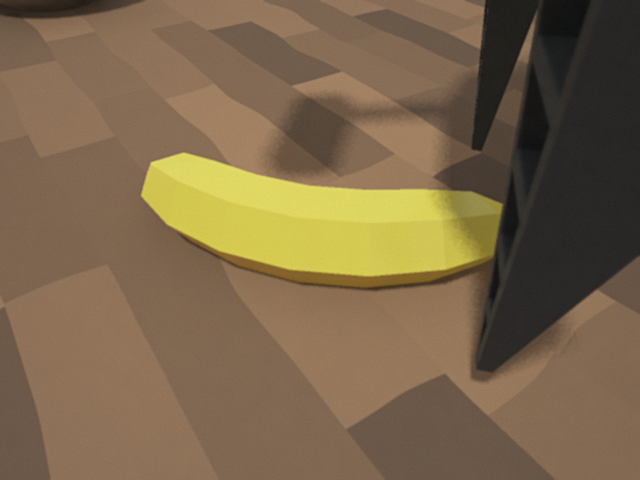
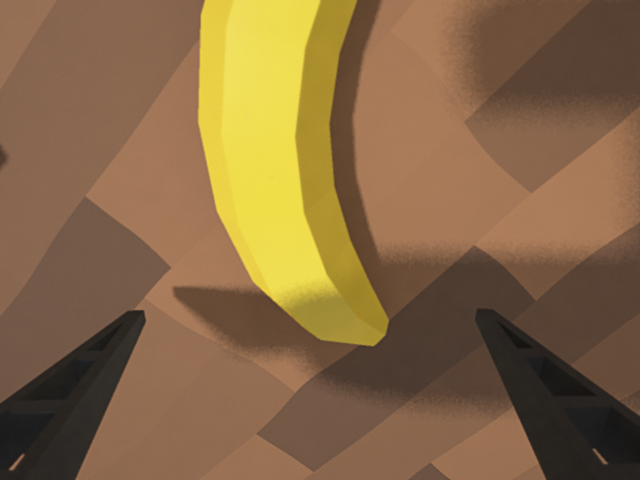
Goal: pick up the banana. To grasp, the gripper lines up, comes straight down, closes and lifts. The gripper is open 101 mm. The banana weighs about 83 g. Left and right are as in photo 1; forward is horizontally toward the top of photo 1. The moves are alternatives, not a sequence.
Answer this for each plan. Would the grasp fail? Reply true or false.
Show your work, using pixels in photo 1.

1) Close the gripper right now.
Open fingertips: (483, 355) and (476, 150)
Their height above the table: 17 mm
Way in: clear.
The fingers overlap it by 7 mm from their tips.
They meet a corner or a slope.
That's too steep for friction to hold.
Answer: true

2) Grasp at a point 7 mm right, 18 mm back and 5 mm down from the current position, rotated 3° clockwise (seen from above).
Open fingertips: (513, 430) and (509, 188)
Their height above the table: 12 mm
Way in: clear.
The fingers overlap it by 5 mm from their tips.
They meet a corner or a slope.
That's too steep for friction to hold.
Answer: true
